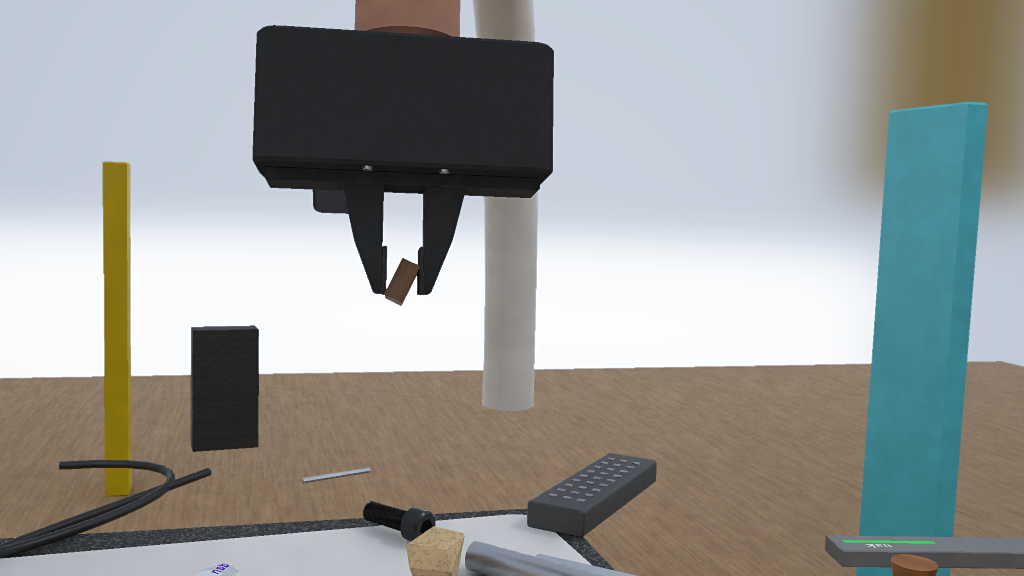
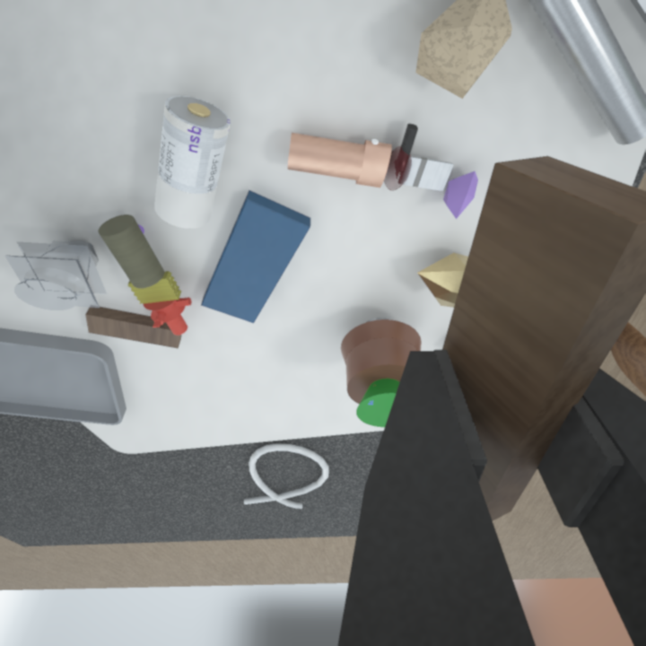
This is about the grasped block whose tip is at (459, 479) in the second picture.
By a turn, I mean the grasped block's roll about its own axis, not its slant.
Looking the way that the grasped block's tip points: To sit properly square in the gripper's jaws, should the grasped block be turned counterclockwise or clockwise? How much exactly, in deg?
clockwise, 25 degrees
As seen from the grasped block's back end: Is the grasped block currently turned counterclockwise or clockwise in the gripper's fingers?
counterclockwise
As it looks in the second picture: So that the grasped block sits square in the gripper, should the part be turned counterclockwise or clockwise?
clockwise
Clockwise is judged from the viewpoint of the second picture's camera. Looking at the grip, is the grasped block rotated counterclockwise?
yes
